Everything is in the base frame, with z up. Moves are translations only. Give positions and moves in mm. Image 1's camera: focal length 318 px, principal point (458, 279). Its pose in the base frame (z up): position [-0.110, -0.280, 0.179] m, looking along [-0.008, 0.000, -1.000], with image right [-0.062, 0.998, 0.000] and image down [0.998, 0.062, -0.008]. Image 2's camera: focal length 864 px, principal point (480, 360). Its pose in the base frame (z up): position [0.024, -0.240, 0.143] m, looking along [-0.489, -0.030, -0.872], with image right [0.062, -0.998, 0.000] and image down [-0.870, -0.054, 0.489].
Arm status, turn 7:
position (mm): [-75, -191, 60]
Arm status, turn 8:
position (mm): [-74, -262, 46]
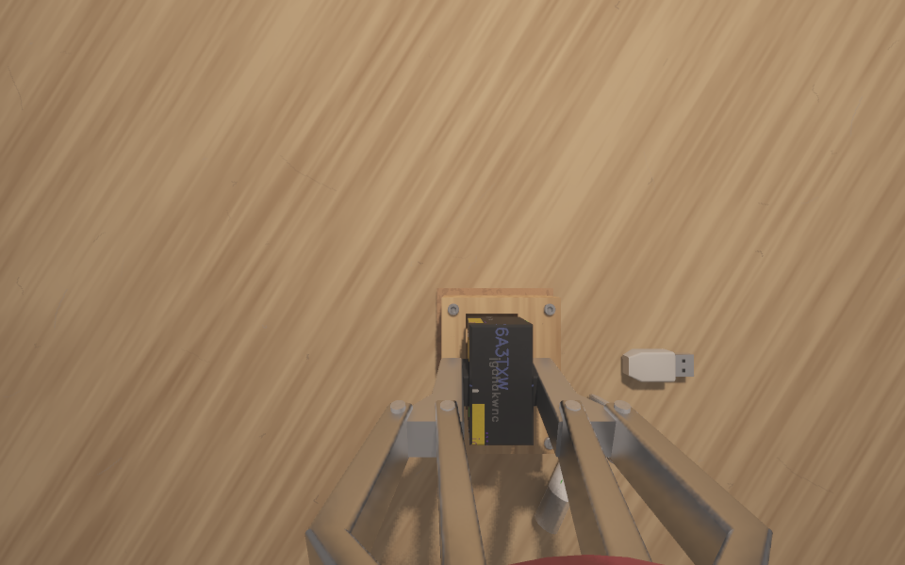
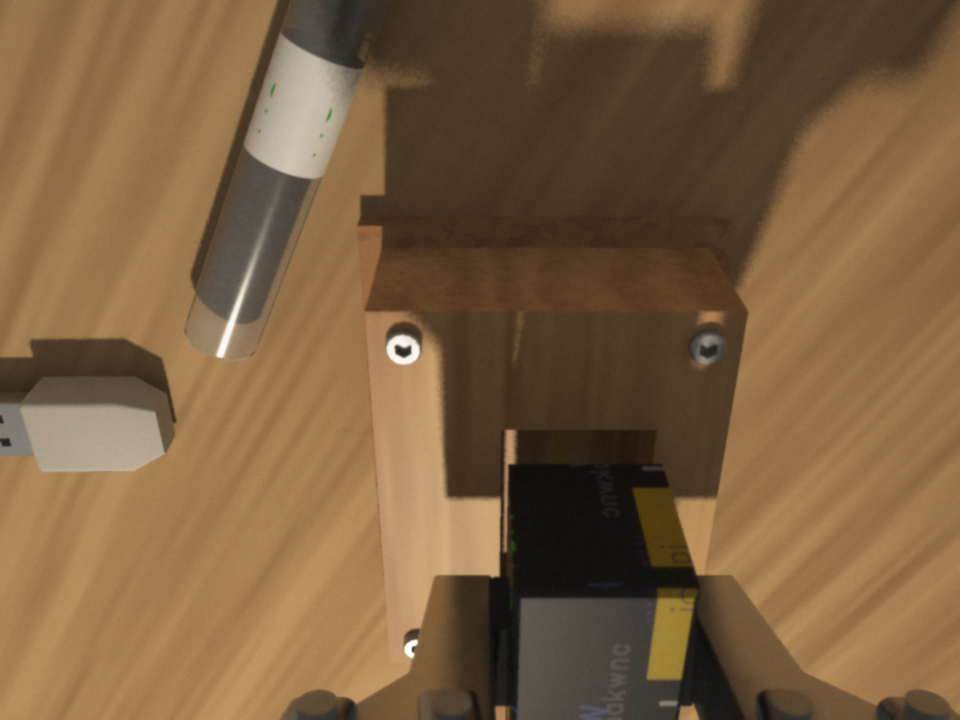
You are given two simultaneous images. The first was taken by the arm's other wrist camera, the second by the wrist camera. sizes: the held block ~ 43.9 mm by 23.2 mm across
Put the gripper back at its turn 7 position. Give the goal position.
[-75, -191, 60]

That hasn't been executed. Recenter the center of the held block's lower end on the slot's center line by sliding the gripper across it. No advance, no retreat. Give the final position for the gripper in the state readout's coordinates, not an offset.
[-74, -262, 46]
